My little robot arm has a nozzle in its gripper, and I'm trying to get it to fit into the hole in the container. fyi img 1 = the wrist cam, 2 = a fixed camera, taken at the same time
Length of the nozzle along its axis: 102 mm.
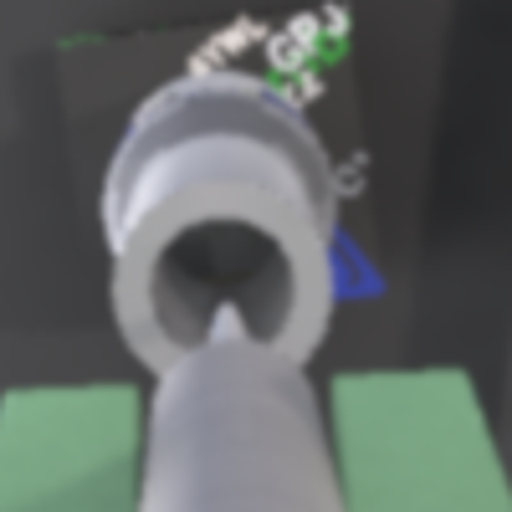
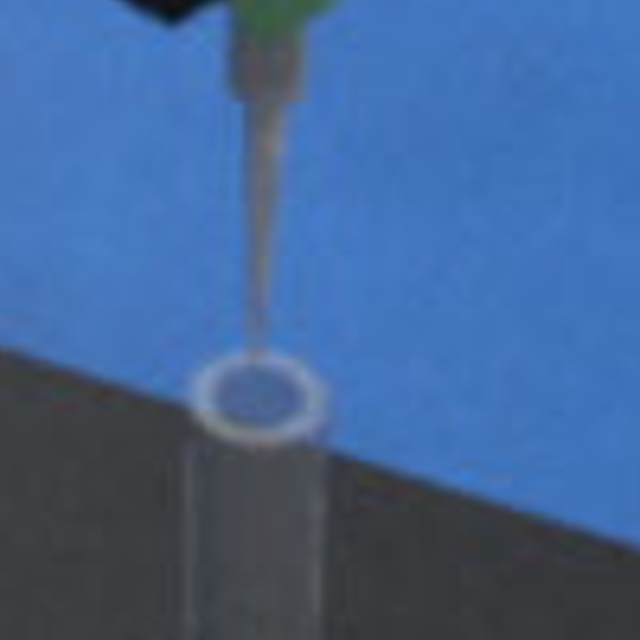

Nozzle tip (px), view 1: (226, 311)
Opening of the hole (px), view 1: (222, 289)
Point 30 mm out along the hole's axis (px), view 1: (224, 354)
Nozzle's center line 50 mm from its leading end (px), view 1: (236, 443)
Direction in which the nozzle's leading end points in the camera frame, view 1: [0.01, -0.08, 1.00]
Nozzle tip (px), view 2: (253, 358)
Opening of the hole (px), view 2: (257, 396)
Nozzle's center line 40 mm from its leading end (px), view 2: (263, 106)
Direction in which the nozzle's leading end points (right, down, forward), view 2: [0.04, 0.84, 0.54]
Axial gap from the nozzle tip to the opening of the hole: 6.8 mm
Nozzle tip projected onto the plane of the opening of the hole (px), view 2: (252, 398)
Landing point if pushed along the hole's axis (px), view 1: (226, 297)
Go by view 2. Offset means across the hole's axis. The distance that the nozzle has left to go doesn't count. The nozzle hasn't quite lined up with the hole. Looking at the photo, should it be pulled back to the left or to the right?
It should be pulled back to the right.
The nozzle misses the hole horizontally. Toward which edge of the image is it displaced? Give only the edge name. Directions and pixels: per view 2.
left
